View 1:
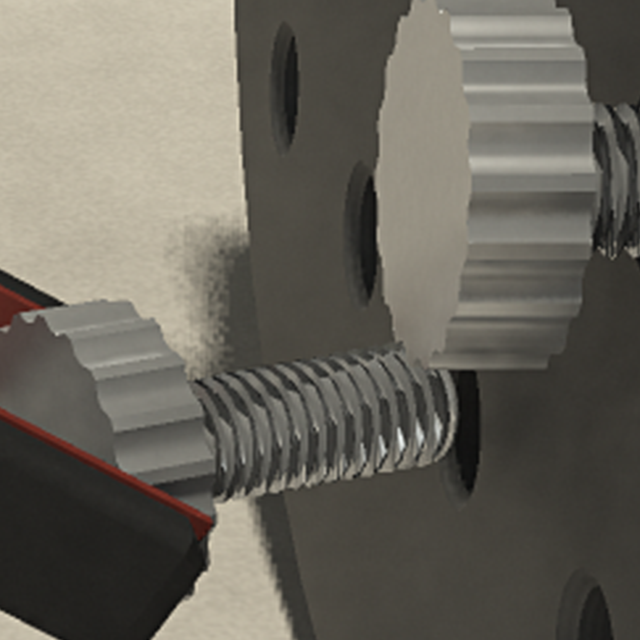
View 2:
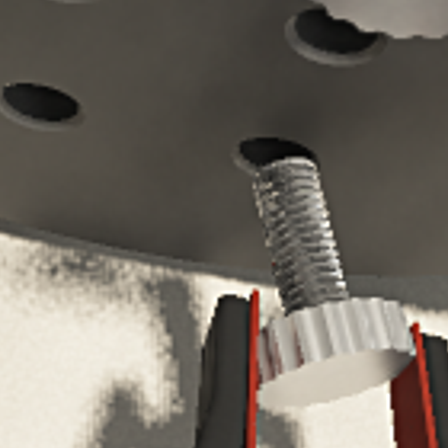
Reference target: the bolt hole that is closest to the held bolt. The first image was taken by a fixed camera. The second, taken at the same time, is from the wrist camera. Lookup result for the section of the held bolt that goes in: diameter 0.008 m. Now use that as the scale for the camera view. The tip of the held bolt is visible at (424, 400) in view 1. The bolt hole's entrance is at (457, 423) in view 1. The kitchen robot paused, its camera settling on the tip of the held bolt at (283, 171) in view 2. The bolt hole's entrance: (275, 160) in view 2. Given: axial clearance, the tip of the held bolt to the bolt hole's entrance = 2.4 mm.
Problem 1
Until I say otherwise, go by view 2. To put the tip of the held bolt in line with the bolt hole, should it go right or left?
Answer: left

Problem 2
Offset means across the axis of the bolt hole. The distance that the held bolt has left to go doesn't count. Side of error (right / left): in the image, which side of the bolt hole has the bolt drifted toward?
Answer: Right

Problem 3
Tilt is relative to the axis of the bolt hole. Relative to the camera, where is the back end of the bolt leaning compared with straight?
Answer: Away from the camera

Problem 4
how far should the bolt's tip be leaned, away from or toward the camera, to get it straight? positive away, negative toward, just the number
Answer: +3°

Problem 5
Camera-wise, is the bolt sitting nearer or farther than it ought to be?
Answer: nearer

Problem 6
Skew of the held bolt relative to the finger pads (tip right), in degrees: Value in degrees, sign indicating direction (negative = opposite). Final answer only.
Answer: -20

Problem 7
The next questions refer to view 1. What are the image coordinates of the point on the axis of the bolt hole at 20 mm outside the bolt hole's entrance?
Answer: (135, 423)

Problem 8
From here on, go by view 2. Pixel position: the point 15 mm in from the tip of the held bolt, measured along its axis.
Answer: (312, 288)

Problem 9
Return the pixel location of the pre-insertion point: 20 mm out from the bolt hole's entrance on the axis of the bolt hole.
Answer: (252, 312)

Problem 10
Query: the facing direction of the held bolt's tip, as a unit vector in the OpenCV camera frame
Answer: [-0.24, -0.85, 0.46]

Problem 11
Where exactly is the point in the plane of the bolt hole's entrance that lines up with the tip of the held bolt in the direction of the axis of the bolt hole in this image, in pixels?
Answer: (285, 154)

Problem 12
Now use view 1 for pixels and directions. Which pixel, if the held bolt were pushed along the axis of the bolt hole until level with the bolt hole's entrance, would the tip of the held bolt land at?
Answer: (464, 400)

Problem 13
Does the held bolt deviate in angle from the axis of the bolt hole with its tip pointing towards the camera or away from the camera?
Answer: away
